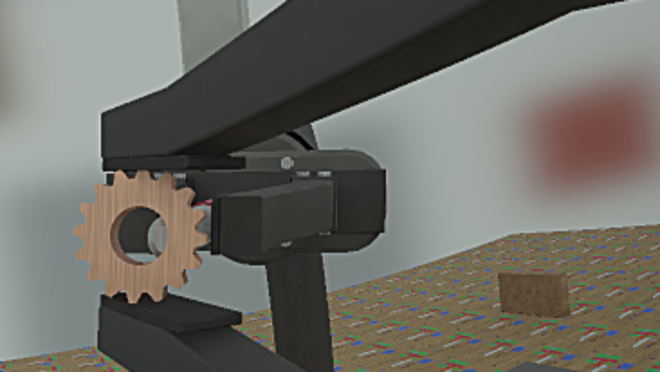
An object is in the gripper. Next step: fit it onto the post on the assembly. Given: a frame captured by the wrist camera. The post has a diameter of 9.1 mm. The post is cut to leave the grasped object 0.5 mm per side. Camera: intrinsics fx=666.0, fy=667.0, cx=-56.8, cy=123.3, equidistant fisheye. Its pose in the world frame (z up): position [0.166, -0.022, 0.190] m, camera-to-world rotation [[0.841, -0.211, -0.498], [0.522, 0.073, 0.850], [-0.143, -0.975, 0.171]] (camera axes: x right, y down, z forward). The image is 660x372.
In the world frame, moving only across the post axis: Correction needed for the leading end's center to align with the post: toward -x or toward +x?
+x
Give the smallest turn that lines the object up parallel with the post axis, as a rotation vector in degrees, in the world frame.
[2, 0, -6]
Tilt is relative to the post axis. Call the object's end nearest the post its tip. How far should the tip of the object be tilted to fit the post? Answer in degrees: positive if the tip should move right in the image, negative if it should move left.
+5°
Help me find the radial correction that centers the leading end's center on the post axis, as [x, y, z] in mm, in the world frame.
[3.7, 0.0, -1.7]
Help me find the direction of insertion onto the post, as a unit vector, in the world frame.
[0.00, 1.00, 0.00]
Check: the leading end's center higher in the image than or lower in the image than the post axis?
higher
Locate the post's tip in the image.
(168,239)
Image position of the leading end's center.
(145,234)
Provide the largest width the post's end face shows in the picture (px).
31
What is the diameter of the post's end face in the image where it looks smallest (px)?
29
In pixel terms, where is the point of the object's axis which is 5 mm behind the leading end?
(140,235)
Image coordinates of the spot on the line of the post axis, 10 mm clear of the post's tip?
(156,244)
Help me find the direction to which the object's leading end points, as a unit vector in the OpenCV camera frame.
[0.44, 0.13, 0.89]
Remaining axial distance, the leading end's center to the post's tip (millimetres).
Can't tell exactly when looking along the axis: roughly 0 to 11 mm. A look from the side would settle it.
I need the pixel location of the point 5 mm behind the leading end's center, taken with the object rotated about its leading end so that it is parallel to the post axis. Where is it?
(138,236)
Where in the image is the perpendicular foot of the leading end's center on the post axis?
(165,240)
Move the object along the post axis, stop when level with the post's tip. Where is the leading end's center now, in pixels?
(148,233)
